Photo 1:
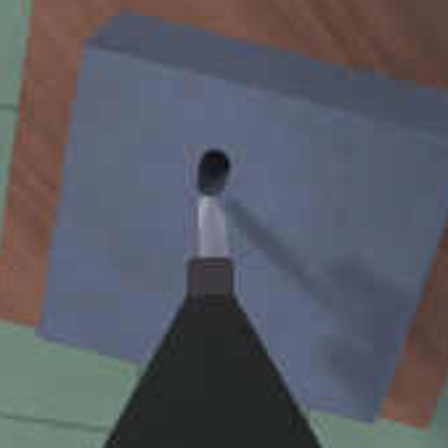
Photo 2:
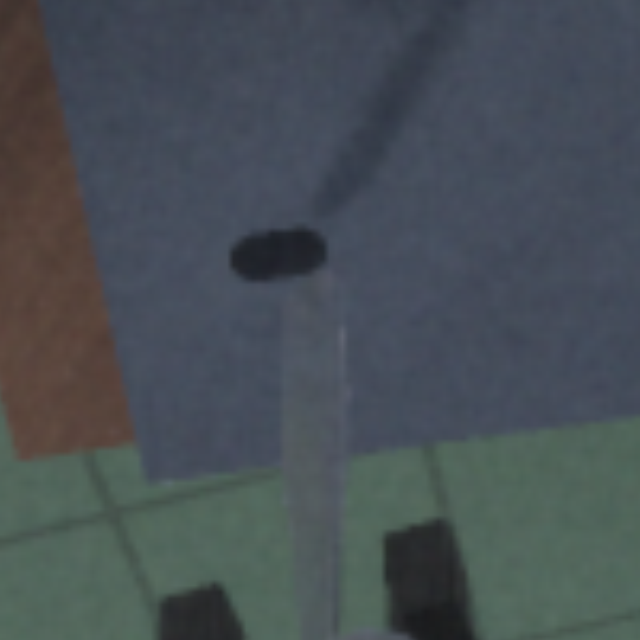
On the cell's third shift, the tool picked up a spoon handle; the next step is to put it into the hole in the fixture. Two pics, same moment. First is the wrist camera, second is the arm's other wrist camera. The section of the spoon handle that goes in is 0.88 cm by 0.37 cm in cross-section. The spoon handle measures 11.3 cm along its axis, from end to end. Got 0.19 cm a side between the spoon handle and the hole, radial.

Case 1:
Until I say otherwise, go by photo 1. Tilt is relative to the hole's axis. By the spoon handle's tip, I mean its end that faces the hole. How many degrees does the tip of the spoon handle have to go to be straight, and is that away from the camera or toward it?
4°, toward the camera
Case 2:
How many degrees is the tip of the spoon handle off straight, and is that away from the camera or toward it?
4°, away from the camera
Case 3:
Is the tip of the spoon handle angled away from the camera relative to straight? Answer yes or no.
yes
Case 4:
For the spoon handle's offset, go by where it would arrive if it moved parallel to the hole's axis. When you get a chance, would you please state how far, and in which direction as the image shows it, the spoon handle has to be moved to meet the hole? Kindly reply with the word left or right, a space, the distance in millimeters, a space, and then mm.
left 2.6 mm
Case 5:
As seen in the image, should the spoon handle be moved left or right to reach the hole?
Left
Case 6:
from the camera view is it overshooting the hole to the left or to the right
to the right
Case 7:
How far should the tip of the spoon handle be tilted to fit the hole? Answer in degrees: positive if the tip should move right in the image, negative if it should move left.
+8°
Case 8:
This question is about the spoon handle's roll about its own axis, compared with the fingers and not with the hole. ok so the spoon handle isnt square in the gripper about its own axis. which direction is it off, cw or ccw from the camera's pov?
ccw
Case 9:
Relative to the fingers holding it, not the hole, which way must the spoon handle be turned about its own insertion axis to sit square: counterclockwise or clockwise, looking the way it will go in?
Clockwise
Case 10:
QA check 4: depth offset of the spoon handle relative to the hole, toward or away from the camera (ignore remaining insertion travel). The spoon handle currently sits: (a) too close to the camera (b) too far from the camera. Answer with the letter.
b
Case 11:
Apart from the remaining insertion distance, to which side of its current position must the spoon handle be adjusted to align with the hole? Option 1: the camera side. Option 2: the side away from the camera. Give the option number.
1
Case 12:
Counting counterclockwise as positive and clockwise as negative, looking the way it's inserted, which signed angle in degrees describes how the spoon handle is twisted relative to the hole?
41°
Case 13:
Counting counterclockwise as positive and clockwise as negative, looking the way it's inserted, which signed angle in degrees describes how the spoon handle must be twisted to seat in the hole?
-41°
